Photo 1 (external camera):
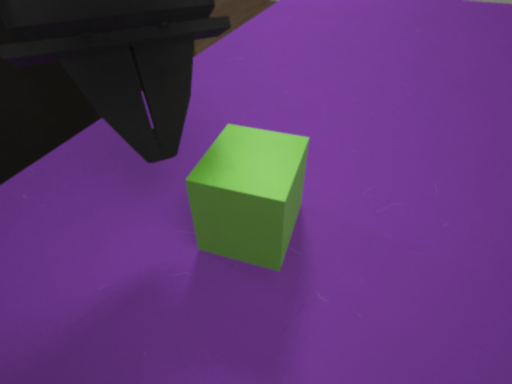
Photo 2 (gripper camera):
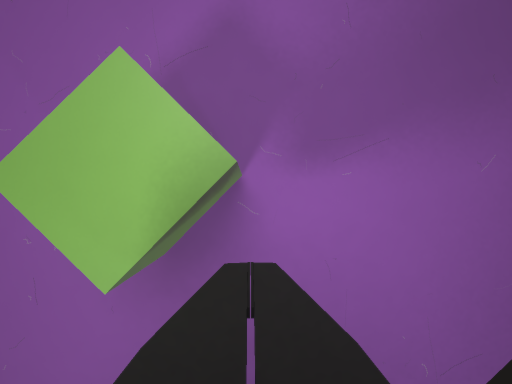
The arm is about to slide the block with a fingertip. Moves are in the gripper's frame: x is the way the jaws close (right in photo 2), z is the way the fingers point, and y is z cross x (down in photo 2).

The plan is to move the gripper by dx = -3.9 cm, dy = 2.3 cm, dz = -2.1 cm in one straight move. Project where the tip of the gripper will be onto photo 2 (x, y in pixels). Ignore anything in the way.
(110, 383)

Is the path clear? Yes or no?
Yes
